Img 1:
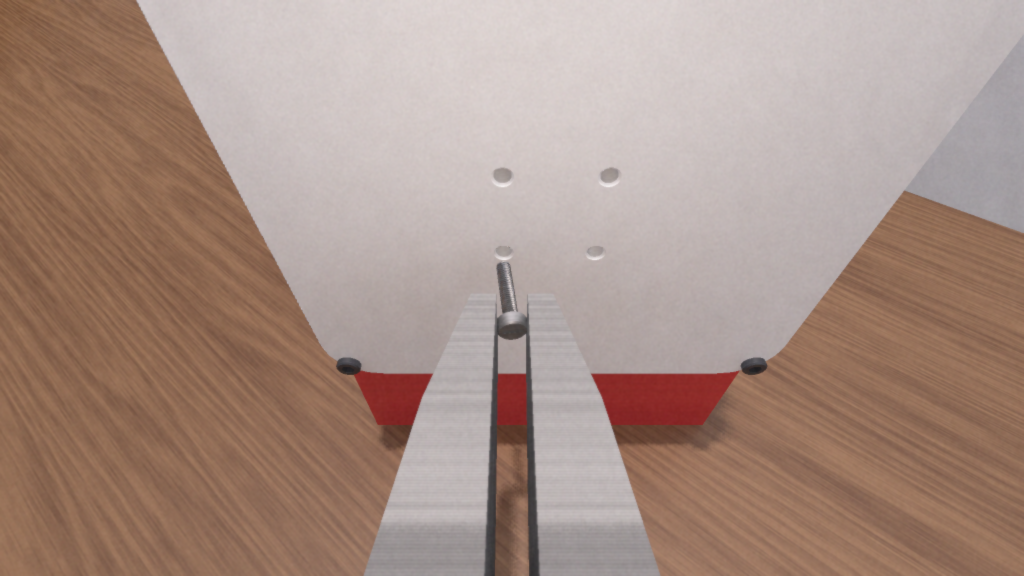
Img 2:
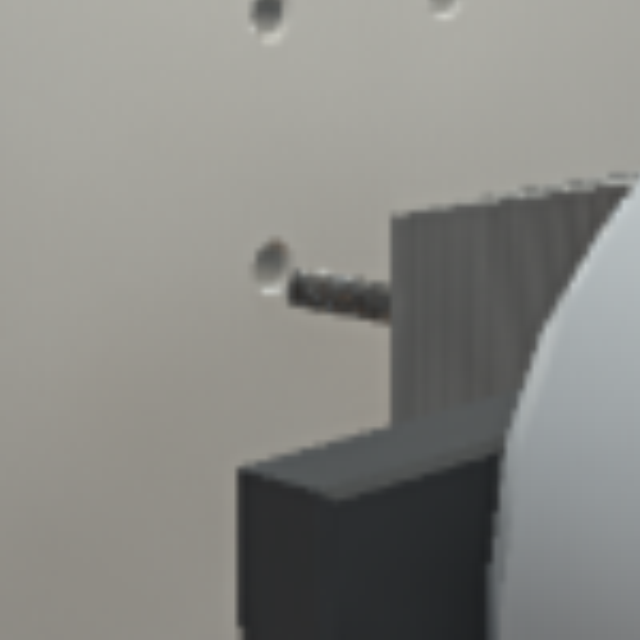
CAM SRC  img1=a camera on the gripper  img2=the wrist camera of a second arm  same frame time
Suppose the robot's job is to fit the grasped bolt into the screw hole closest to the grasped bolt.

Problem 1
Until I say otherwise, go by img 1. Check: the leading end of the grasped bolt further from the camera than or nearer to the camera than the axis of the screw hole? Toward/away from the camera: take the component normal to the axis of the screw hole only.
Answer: Further

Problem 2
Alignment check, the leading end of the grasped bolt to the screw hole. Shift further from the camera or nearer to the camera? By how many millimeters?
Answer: Nearer, 1 mm

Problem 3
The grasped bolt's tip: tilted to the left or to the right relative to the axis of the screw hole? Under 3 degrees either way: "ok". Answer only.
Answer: Left

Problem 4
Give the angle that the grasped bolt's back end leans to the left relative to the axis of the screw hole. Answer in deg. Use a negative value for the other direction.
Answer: -7
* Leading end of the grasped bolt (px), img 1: [503, 265]
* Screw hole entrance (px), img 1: [503, 252]
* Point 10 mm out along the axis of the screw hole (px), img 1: [503, 290]
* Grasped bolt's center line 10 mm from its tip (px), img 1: [508, 303]
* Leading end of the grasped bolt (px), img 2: [297, 288]
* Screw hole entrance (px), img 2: [273, 267]
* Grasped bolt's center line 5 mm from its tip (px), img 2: [351, 297]
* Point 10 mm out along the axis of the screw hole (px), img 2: [370, 289]
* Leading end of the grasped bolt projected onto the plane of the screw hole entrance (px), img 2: [272, 282]
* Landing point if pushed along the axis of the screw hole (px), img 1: [503, 256]

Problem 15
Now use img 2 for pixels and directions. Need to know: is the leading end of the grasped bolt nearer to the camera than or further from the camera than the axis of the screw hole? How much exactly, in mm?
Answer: 0 mm
